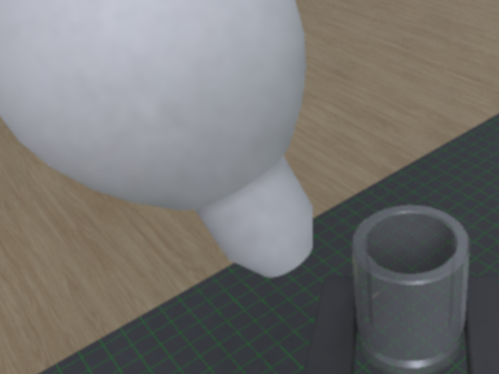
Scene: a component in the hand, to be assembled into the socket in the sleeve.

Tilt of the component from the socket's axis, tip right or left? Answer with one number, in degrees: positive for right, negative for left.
22
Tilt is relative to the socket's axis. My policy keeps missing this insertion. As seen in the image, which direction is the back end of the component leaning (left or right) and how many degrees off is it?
Left, 22 degrees
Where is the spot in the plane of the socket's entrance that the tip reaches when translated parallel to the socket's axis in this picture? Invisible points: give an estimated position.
(288, 271)
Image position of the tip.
(286, 256)
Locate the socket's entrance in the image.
(410, 240)
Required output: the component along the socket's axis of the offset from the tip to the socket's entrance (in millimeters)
3.3 mm
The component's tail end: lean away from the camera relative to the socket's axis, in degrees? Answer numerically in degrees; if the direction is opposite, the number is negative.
9
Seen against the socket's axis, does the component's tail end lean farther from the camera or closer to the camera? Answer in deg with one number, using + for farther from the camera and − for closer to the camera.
9
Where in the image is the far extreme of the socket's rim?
(405, 211)
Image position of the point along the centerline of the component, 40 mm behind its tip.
(156, 48)
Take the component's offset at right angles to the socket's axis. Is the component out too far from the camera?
No
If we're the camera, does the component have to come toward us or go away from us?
away from us
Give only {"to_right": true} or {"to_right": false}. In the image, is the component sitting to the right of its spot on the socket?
{"to_right": false}
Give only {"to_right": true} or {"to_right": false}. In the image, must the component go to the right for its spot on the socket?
{"to_right": true}
